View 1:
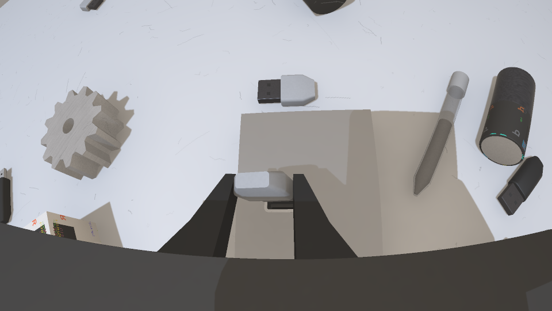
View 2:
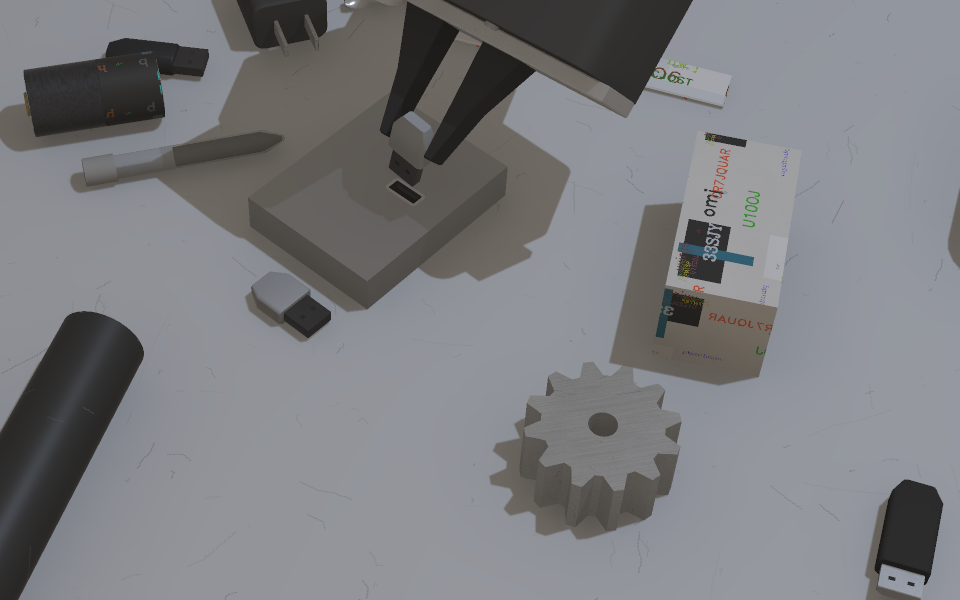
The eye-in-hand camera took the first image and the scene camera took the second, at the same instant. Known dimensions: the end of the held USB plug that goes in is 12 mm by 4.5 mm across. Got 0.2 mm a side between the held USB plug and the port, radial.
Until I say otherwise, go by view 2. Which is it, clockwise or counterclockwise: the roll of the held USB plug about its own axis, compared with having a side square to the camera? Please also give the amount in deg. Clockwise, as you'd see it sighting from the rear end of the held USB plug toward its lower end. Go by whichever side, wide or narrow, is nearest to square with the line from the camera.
Clockwise, 31 degrees

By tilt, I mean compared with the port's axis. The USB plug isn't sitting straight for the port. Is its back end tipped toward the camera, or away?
Toward

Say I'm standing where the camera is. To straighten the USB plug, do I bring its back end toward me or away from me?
Away

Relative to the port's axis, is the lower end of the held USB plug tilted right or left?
Left

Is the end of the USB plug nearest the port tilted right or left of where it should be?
left

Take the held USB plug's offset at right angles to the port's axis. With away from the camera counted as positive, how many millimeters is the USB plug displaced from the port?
-1.0 mm

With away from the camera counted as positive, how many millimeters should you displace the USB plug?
1.0 mm
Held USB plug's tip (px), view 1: (279, 195)
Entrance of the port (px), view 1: (282, 203)
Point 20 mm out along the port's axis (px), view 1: (277, 193)
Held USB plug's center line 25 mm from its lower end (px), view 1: (256, 182)
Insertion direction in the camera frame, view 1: [0.11, 0.33, 0.94]
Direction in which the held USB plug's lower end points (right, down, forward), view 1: [0.27, 0.28, 0.92]
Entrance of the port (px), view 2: (405, 192)
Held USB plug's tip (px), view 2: (404, 174)
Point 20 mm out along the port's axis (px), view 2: (406, 153)
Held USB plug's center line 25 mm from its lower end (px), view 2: (415, 129)
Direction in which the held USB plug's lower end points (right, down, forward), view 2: [-0.19, 0.58, 0.79]
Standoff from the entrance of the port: 10.3 mm
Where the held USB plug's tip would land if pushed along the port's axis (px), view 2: (403, 194)
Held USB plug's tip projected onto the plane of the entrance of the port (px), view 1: (281, 200)
